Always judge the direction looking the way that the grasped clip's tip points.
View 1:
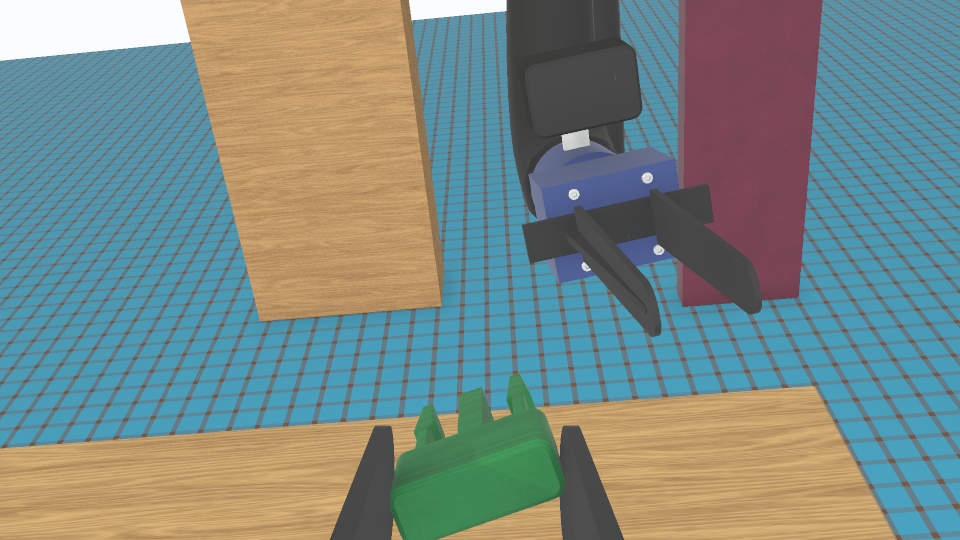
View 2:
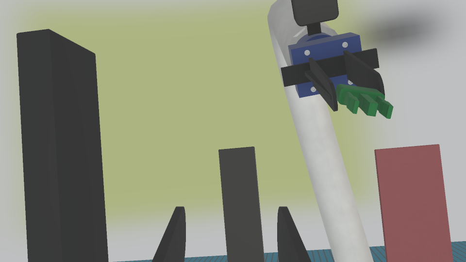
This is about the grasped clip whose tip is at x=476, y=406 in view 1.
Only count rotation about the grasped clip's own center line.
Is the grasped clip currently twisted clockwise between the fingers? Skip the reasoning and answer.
No
